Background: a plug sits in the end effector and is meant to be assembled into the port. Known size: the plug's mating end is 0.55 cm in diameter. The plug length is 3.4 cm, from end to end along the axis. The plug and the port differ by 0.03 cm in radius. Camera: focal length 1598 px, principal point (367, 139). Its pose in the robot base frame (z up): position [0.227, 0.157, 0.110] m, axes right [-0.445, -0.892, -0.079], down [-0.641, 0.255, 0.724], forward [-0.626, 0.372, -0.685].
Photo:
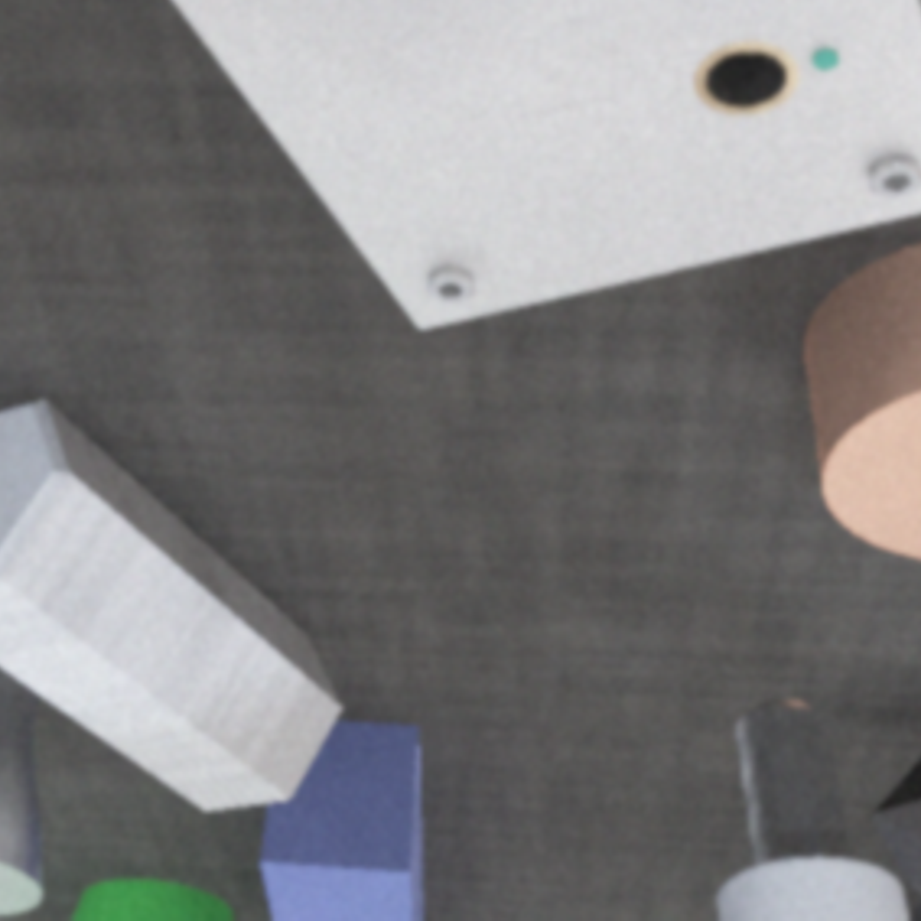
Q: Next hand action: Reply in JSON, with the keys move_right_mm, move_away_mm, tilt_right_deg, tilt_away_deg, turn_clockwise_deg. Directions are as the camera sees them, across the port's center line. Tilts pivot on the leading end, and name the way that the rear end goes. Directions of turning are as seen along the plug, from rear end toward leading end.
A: {"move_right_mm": 2.3, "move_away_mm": -13.7, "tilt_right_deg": -3, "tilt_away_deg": 4, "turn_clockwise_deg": 0}
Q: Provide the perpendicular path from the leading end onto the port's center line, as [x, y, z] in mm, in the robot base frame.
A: [12.9, -5.3, 0.0]
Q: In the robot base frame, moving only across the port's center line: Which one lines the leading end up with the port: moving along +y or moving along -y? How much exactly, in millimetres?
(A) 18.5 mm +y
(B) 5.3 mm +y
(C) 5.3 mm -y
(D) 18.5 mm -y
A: C
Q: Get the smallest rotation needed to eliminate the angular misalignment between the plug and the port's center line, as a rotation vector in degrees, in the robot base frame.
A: [-4, -3, 0]
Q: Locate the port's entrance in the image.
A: (745, 79)
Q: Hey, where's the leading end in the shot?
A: (780, 715)
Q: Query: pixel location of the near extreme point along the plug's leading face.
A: (778, 699)
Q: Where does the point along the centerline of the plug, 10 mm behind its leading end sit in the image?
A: (806, 879)
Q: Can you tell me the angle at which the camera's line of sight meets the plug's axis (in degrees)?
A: 62
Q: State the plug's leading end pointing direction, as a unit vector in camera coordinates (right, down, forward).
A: [0.04, -0.67, 0.74]
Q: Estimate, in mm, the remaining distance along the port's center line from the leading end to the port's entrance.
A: 41.8 mm
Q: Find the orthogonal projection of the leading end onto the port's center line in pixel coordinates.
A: (808, 606)
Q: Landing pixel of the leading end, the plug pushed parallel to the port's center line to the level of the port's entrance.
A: (728, 204)
